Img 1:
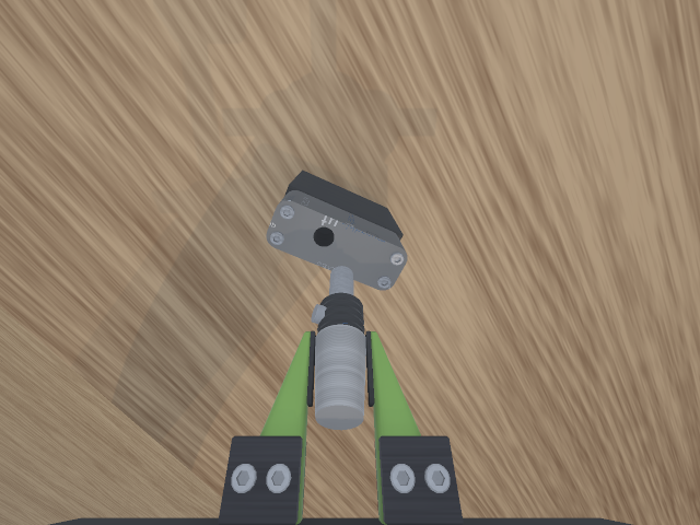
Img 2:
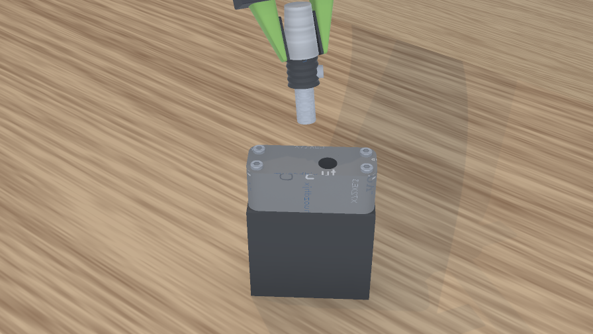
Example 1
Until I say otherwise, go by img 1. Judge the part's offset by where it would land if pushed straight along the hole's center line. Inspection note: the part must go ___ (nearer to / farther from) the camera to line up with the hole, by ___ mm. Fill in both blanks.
Nearer to, 8 mm
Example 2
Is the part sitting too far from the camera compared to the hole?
Yes
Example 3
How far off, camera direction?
8 mm too far from the camera.
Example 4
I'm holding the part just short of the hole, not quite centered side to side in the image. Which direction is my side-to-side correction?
Leftward.
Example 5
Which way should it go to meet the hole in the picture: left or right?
Left
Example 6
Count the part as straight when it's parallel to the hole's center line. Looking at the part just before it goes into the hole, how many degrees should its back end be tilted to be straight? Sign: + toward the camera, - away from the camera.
+13.9°
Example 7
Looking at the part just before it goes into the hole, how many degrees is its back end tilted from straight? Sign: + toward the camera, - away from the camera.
-13.9°
